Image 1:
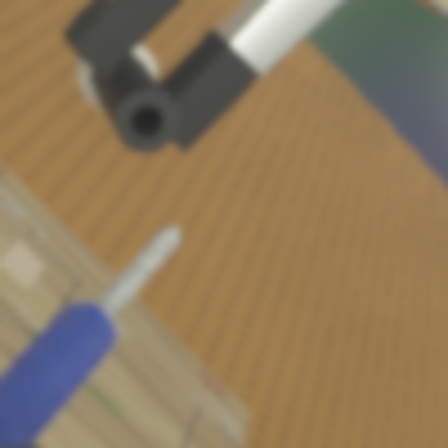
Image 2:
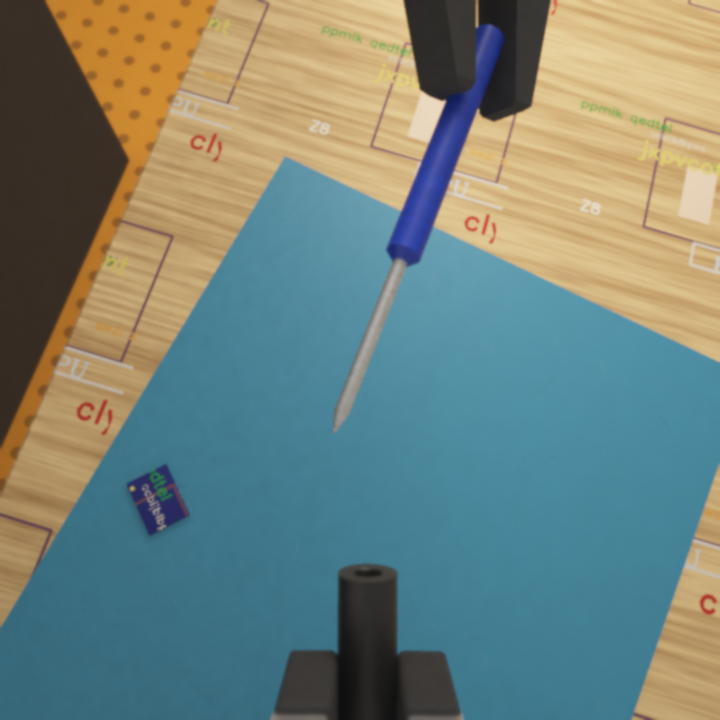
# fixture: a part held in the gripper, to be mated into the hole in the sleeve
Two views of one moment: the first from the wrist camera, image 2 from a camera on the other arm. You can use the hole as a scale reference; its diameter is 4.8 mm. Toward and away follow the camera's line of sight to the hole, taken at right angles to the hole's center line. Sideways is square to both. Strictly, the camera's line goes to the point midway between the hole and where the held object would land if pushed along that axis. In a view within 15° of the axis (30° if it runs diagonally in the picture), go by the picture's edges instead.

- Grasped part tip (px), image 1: [176, 228]
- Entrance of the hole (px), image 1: [147, 121]
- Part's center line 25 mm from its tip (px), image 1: [121, 290]
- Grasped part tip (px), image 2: [333, 432]
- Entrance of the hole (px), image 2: [367, 572]
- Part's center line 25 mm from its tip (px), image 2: [380, 312]
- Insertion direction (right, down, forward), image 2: [0.00, 1.00, -0.02]
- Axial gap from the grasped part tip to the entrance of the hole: 23.0 mm
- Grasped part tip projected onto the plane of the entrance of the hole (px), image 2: [333, 561]
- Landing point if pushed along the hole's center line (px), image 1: [148, 175]
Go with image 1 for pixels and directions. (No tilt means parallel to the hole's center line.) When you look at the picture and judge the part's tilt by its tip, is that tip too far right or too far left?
The tip is too far right.
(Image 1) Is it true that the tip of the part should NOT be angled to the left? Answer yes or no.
no
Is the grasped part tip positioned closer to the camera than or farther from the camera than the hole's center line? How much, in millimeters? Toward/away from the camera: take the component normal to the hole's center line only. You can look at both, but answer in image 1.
7.6 mm farther
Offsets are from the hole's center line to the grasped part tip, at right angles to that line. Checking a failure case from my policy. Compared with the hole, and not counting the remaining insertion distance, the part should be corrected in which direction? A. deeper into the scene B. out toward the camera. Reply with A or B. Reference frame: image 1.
B
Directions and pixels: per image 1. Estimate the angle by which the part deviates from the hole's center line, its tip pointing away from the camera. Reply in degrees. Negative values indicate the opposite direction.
15
